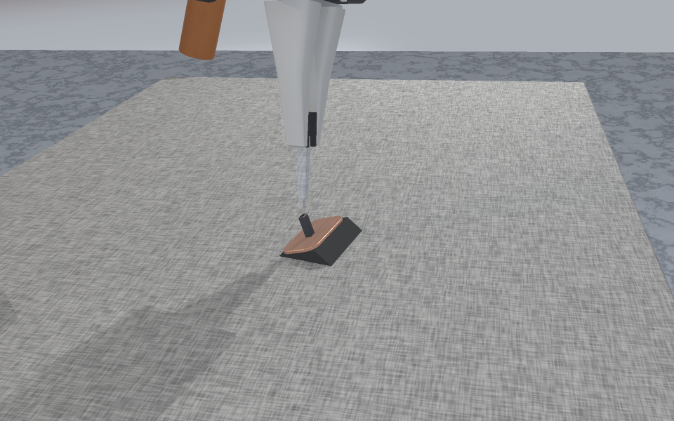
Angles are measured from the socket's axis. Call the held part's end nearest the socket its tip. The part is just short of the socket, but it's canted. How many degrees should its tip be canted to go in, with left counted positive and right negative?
-21°
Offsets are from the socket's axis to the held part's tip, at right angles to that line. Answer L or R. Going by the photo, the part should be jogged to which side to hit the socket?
L
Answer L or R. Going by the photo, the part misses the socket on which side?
R
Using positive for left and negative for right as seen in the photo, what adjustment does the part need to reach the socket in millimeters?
+2 mm
